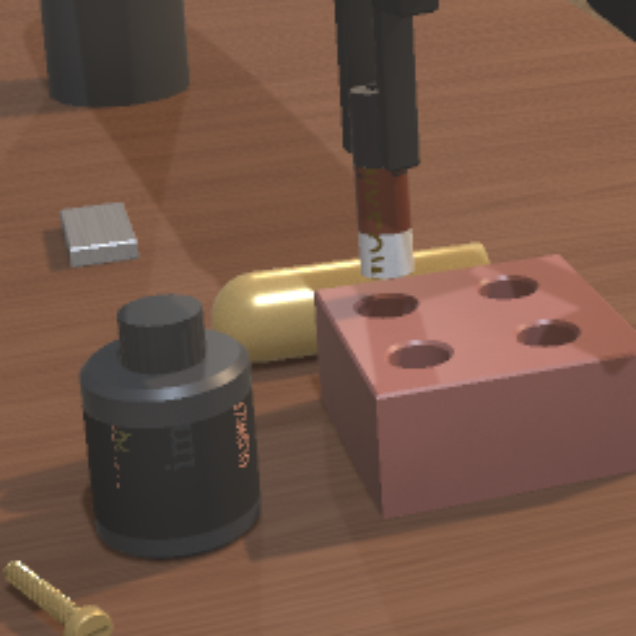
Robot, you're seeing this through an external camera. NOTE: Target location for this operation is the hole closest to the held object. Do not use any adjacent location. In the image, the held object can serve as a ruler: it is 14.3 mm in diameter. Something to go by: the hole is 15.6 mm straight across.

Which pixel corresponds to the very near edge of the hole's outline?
(386, 316)

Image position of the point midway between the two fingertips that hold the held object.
(381, 159)

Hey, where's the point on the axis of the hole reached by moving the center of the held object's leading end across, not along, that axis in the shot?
(384, 279)

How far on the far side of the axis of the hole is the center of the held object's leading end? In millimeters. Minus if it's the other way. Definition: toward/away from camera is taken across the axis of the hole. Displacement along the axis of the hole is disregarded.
5.0

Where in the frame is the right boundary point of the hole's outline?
(415, 303)

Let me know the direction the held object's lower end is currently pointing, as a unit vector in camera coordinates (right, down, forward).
[0.04, 0.98, 0.20]

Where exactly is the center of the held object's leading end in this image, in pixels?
(387, 272)

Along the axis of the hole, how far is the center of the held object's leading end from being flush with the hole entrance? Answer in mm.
7.5 mm

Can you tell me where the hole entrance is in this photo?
(386, 305)

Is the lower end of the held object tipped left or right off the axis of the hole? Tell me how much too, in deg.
1 degree right

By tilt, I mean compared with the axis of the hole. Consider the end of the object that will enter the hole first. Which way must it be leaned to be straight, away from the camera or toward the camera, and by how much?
Away from the camera, 5°

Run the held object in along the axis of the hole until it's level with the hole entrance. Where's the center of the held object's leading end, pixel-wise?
(389, 298)

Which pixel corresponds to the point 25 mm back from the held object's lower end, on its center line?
(381, 181)
